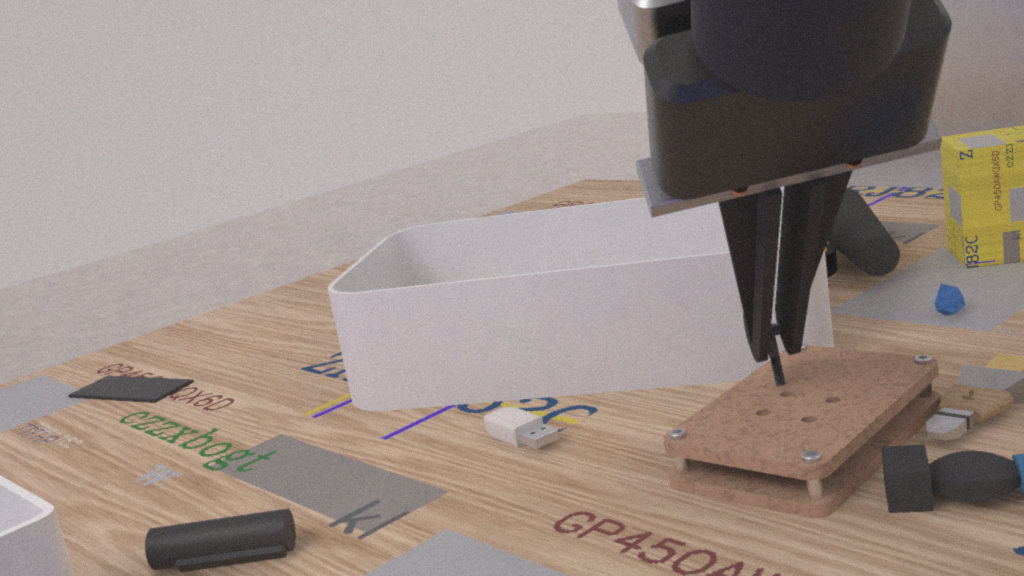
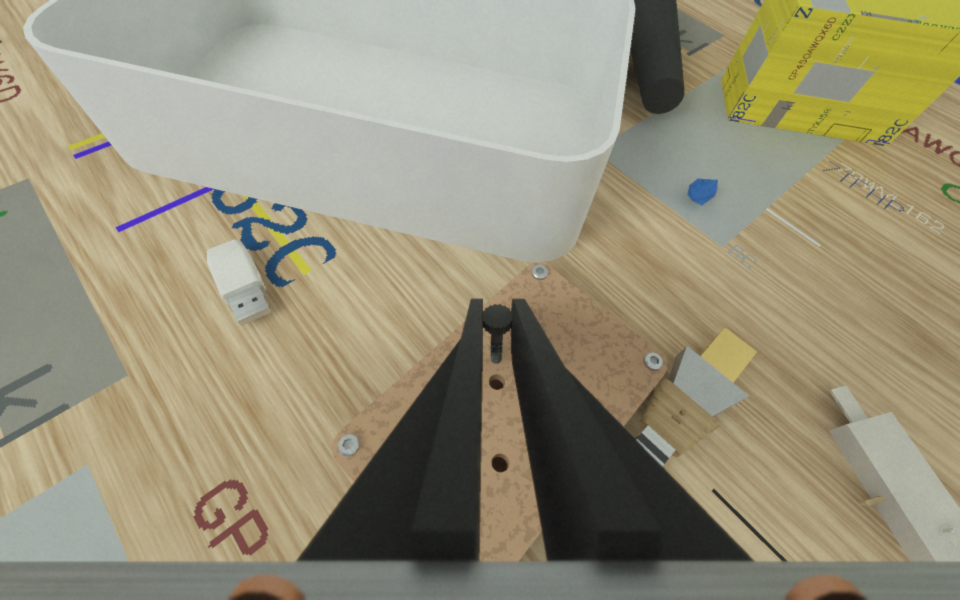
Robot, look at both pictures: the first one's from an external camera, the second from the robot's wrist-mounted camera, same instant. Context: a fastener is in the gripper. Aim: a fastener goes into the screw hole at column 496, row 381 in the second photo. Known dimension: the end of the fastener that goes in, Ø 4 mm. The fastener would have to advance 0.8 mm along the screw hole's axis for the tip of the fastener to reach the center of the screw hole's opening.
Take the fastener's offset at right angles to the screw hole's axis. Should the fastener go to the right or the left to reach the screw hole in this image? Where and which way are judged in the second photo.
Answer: The right
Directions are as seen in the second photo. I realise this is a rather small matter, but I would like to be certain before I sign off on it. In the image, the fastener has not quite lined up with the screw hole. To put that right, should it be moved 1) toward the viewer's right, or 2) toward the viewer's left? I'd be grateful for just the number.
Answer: 1
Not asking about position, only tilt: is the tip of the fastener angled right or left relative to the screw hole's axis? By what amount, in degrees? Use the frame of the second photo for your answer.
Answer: right, 6°
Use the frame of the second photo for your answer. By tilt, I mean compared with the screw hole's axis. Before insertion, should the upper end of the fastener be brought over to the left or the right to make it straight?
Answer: right
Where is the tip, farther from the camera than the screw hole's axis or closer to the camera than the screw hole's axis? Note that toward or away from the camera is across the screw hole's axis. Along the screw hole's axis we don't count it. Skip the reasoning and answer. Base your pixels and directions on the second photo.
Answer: farther
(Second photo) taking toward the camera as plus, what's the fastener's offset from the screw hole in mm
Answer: -7.5 mm
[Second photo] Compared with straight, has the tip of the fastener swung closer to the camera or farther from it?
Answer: closer
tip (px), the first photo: (781, 385)
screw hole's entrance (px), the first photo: (787, 394)
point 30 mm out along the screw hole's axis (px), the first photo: (779, 318)
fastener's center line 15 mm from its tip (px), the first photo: (772, 346)
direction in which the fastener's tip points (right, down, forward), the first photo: [0.23, 0.97, 0.07]
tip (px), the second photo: (496, 359)
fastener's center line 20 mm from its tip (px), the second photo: (497, 322)
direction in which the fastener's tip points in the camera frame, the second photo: [0.00, 0.67, 0.74]
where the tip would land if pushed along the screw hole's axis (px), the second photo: (495, 360)
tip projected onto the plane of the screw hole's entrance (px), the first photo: (781, 387)
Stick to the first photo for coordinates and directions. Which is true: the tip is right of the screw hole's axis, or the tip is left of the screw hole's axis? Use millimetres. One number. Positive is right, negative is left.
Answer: -2.0
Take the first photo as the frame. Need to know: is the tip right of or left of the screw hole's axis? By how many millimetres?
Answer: left, 2.0 mm
